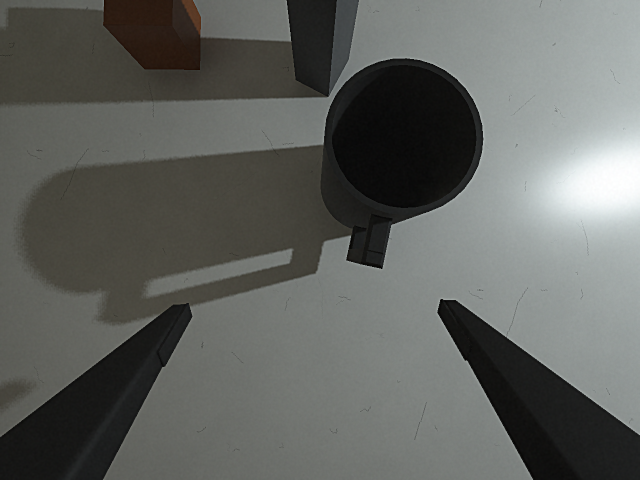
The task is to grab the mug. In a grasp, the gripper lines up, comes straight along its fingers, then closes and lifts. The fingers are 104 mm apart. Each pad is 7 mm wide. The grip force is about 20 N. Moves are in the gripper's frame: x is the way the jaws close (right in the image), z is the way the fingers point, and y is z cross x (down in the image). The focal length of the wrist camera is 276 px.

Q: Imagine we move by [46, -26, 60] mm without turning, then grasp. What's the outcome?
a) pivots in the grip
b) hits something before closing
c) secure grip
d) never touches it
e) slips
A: c

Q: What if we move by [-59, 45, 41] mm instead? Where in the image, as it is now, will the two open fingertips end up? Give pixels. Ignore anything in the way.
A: [135, 321] and [304, 318]

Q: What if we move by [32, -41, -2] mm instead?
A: [256, 218] and [555, 215]

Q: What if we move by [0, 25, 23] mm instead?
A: [217, 316] and [412, 313]

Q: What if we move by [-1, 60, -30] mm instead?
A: [190, 468] and [435, 461]
